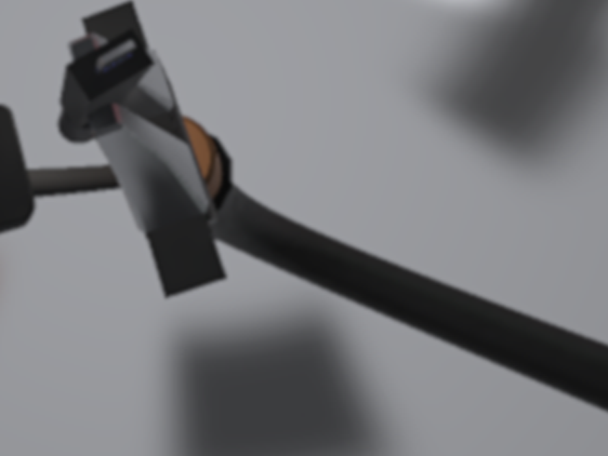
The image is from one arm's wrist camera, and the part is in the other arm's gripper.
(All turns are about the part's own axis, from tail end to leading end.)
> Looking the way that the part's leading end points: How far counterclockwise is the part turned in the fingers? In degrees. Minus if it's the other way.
-18
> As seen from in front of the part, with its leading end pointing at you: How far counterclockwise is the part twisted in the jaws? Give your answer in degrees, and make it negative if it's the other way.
18
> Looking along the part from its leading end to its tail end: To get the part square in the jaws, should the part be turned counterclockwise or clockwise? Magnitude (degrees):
18° clockwise
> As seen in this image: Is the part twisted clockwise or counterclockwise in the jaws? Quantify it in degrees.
18° counterclockwise
